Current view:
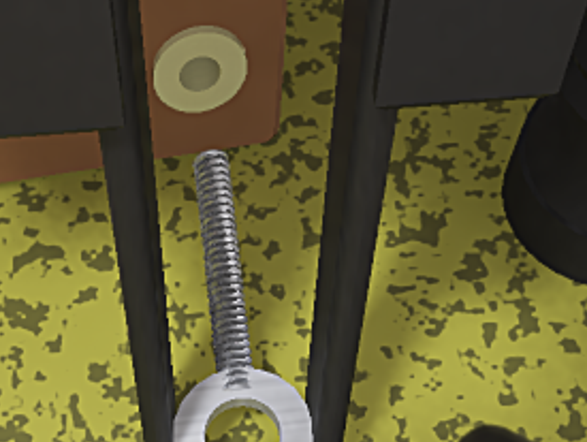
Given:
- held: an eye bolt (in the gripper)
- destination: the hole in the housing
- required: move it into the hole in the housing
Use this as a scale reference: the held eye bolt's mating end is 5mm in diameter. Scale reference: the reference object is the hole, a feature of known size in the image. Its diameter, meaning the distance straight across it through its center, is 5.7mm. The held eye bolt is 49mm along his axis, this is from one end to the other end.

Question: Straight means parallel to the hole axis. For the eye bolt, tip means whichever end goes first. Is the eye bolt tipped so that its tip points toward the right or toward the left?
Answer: Its tip points toward the right.
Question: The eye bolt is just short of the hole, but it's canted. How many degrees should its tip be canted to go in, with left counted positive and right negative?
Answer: +2°
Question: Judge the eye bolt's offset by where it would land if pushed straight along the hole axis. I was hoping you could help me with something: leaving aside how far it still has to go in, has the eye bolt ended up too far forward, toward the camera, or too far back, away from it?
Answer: back
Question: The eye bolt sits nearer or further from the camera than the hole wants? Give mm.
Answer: Further, 3.0 mm.
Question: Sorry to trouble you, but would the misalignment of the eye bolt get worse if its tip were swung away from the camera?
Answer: No
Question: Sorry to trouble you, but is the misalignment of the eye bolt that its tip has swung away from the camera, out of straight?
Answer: No
